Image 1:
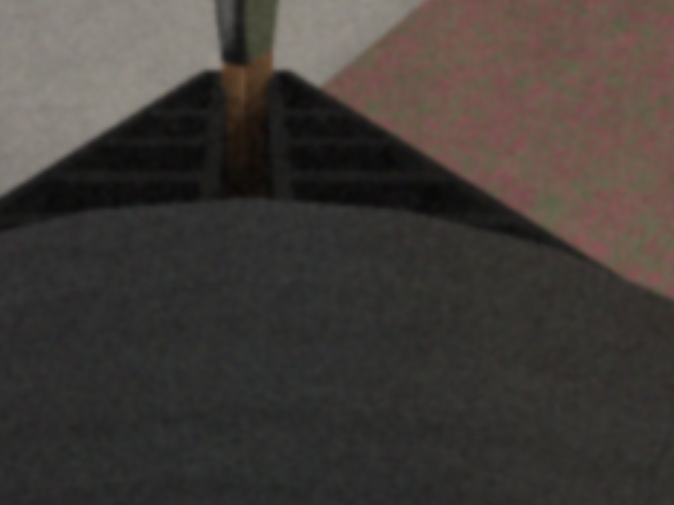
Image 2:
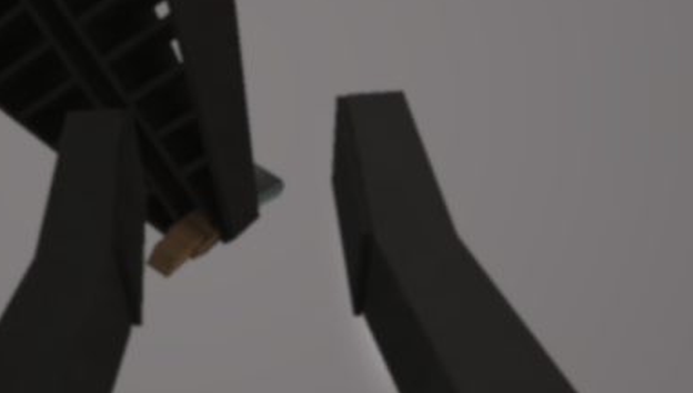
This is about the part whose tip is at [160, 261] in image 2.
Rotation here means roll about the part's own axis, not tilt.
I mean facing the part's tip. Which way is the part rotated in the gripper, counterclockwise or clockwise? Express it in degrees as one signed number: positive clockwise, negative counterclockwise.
-32
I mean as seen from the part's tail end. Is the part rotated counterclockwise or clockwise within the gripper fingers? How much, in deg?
Clockwise, 32°
